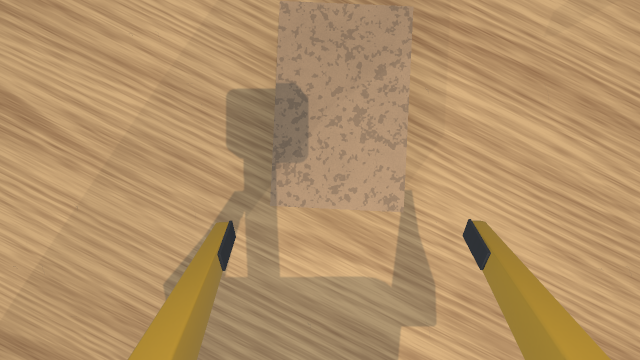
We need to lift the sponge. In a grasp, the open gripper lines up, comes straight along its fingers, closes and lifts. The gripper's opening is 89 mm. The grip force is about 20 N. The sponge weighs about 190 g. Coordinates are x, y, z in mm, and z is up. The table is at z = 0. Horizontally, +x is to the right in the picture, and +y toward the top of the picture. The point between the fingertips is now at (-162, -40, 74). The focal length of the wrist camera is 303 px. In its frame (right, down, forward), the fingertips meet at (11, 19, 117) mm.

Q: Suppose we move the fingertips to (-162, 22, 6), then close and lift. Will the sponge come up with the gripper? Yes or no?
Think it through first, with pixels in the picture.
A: Open fingertips: (266, 109) and (412, 107)
Their height above the table: 6 mm
Way in: clear.
The fingers overlap it by 33 mm from their tips.
Width at the pads: 71 mm
Once gripped, the pads press on it head-on.
Weight: about 190 g
Center of mass: (339, 112)
The pads can hold that.
Answer: Yes

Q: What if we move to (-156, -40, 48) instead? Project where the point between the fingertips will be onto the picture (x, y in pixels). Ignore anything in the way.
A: (356, 219)

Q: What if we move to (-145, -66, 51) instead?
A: (381, 275)

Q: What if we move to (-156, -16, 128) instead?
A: (396, 151)
